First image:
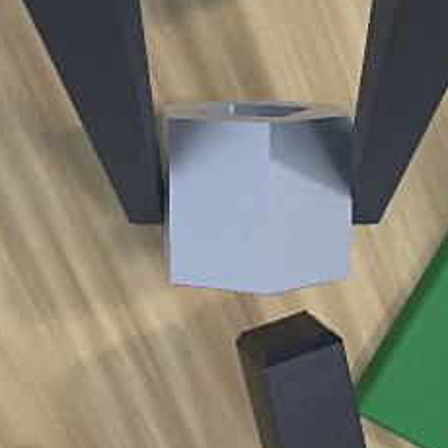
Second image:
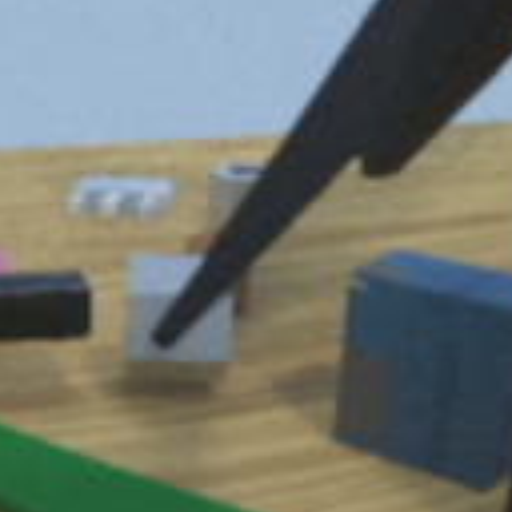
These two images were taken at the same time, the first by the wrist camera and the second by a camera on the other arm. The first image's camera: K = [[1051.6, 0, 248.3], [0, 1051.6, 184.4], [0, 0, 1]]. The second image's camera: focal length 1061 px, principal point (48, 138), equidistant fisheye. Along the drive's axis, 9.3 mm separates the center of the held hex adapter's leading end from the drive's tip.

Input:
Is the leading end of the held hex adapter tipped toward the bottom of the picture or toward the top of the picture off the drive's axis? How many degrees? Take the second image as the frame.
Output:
up, 5°
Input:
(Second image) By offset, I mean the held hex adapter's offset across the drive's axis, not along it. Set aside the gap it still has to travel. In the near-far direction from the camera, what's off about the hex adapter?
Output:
It's too far from the camera.
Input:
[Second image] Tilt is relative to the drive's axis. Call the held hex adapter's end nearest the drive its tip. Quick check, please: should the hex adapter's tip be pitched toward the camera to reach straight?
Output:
Yes
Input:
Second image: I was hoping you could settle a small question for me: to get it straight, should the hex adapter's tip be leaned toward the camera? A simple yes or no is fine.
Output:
Yes
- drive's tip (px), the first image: (285, 331)
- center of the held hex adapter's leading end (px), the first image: (254, 267)
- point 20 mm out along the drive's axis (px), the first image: (255, 201)
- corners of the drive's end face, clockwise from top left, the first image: (240, 331), (305, 308), (332, 330), (264, 355)
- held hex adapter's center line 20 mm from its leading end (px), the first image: (254, 131)
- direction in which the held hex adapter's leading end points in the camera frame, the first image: [0.00, 0.98, 0.19]
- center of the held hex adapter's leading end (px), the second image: (126, 316)
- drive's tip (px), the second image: (87, 304)
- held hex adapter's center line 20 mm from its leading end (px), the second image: (214, 319)
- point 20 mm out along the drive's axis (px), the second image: (174, 300)
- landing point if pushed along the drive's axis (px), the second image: (86, 318)
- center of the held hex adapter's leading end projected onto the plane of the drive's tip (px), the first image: (268, 325)
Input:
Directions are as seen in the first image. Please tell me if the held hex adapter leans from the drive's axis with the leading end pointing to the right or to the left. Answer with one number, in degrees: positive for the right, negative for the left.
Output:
-13
